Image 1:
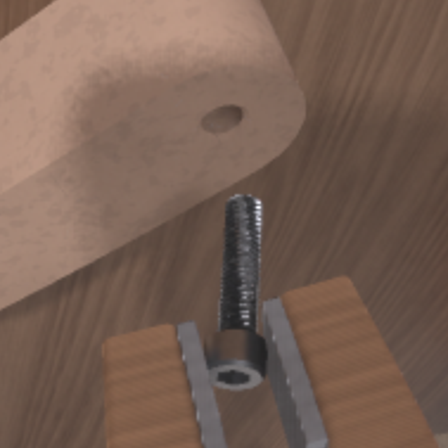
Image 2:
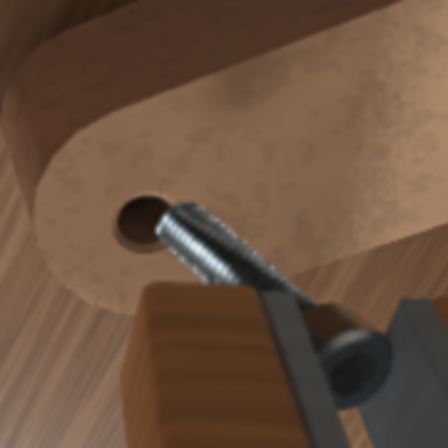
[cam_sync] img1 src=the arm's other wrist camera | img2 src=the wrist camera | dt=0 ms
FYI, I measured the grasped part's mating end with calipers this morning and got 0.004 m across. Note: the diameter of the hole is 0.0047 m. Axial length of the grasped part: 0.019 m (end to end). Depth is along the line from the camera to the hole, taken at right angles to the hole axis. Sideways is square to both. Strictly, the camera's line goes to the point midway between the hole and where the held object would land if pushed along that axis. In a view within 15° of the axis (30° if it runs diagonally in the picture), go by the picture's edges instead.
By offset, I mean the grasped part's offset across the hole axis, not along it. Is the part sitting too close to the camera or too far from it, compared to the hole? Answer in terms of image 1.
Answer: Too far
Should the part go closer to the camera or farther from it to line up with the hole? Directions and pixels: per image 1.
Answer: Closer
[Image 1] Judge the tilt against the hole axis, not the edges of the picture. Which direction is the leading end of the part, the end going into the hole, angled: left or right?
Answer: right
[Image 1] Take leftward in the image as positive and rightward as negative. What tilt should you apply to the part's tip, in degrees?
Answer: 17°
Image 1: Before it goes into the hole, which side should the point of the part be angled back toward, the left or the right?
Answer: It should be angled back toward the left.
